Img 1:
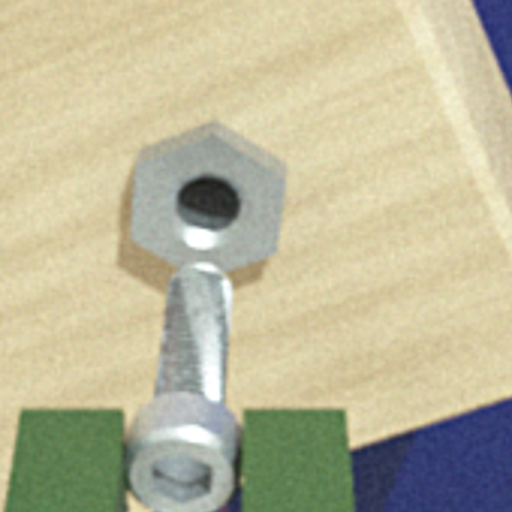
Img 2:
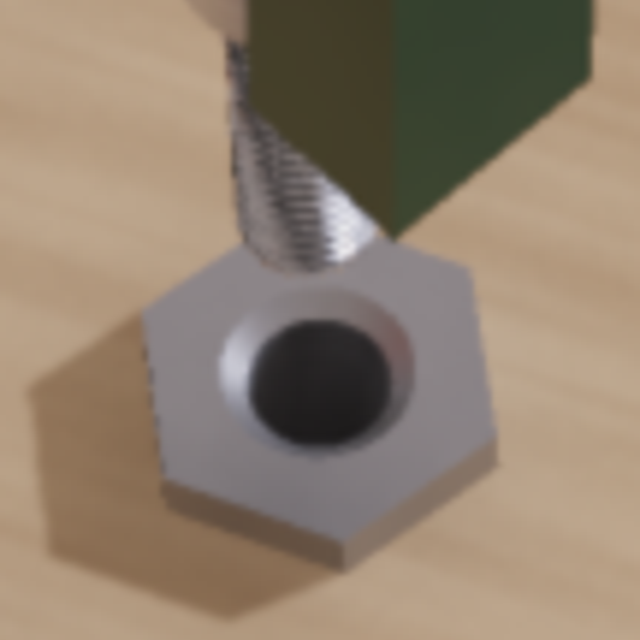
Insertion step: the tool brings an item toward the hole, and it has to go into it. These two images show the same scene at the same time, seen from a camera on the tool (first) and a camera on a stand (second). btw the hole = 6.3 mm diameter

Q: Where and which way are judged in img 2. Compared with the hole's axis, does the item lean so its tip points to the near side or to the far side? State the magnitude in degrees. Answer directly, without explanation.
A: 0°

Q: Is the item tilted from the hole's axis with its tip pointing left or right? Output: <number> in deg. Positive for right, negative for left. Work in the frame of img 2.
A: 0

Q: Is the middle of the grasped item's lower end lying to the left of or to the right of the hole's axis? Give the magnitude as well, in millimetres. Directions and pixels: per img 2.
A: left, 0.1 mm
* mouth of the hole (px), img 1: (207, 209)
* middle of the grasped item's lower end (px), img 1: (200, 290)
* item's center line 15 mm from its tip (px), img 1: (190, 392)
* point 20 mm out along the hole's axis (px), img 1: (195, 331)
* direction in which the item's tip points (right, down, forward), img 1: [0.04, -0.58, 0.81]
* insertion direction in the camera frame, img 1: [0.04, -0.58, 0.81]
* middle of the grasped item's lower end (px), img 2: (307, 218)
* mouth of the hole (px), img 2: (318, 371)
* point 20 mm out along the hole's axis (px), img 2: (304, 136)
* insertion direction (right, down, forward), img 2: [0.01, 0.54, 0.84]
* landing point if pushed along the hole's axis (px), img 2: (316, 373)
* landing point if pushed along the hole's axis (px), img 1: (207, 211)
